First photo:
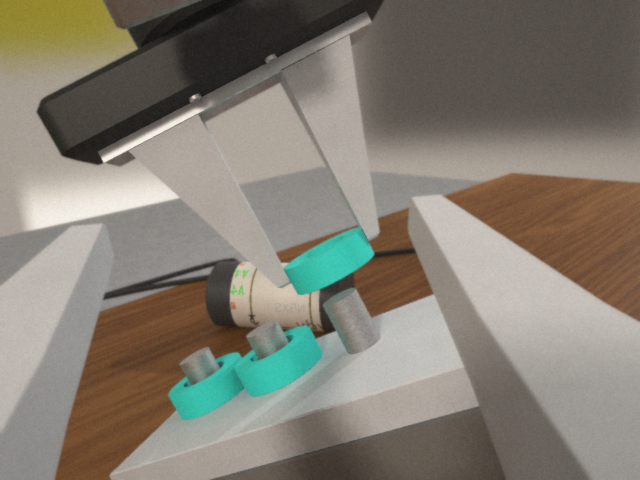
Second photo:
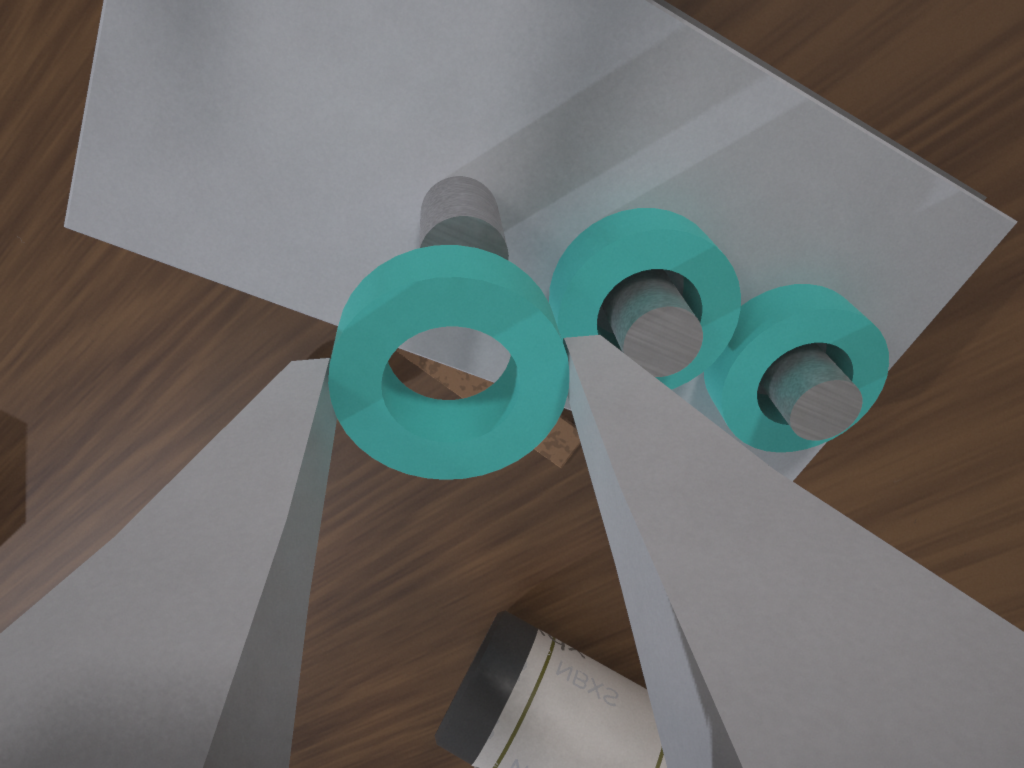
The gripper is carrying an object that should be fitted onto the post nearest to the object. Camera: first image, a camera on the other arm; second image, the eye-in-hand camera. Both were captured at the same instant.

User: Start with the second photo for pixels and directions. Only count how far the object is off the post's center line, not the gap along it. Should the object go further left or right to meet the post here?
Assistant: right
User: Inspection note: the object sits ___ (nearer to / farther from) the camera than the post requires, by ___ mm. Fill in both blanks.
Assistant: Farther from, 13 mm
